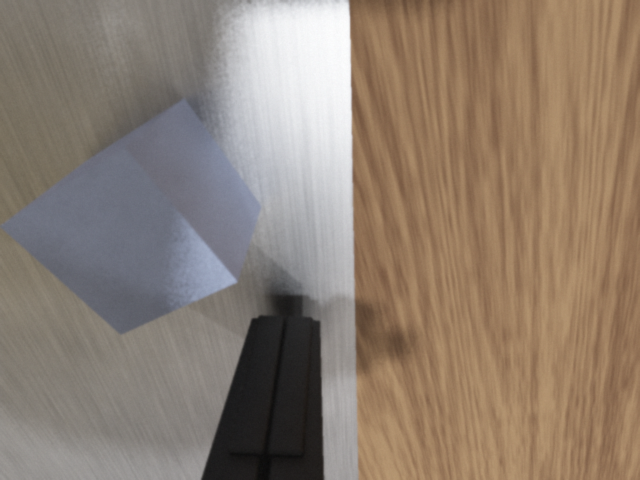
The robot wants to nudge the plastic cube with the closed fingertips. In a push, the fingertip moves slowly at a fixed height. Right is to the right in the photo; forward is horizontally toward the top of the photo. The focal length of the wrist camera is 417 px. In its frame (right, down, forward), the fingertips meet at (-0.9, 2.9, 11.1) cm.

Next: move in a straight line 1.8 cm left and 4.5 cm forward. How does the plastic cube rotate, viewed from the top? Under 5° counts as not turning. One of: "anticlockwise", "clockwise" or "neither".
anticlockwise

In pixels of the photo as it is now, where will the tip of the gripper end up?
(190, 195)
